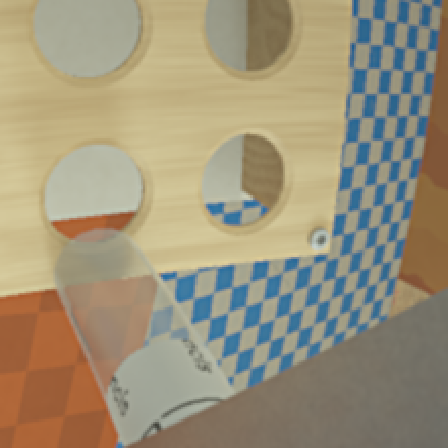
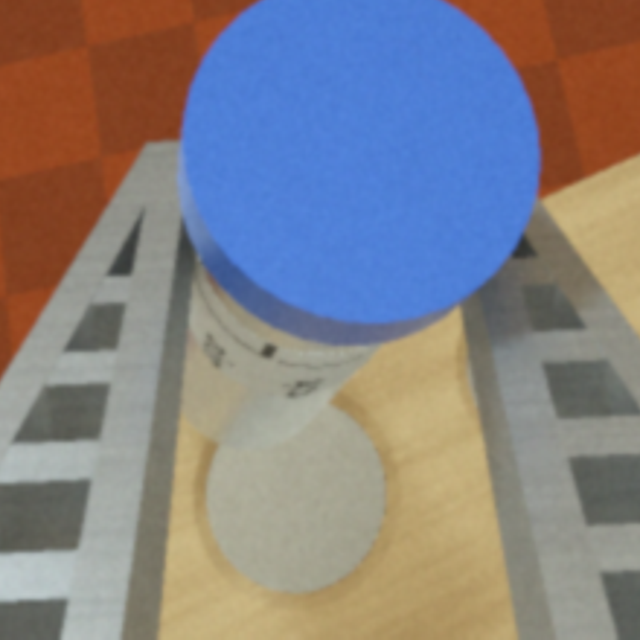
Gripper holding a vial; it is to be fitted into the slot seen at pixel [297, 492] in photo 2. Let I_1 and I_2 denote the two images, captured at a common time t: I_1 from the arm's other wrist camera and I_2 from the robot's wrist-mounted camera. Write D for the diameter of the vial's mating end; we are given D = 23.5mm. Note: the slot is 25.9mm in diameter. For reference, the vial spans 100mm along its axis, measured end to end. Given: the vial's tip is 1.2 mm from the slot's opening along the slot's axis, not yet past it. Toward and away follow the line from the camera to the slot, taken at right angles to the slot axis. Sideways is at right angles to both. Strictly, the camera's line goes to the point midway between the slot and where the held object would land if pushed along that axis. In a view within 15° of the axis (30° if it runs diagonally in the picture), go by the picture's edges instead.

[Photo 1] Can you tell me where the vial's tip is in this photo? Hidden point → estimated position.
[98, 269]

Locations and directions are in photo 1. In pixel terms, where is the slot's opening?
[97, 197]

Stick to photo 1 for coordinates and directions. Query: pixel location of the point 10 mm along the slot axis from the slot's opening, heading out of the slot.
[112, 211]

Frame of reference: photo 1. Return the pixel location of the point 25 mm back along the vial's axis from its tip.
[128, 322]

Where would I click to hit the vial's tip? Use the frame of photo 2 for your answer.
[249, 364]

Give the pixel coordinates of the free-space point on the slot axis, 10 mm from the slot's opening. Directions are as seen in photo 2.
[303, 493]

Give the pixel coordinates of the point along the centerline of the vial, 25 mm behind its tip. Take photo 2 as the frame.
[266, 330]

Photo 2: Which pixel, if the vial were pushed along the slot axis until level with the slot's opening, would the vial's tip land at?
[249, 365]

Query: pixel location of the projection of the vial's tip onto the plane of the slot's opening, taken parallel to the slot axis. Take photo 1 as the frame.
[96, 267]

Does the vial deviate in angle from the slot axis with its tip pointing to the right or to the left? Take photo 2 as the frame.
Left

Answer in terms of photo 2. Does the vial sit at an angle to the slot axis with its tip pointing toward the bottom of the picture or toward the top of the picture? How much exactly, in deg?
5.2° down

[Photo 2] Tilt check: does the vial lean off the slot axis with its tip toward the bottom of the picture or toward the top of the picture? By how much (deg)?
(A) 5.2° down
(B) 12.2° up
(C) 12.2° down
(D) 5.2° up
A

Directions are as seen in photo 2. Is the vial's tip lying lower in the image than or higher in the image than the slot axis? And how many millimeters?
17.2 mm higher

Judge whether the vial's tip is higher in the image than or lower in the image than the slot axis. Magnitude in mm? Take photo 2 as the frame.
17.2 mm higher

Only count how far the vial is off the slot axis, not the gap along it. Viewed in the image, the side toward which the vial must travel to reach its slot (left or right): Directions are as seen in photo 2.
Right

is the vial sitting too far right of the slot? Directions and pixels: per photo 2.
no
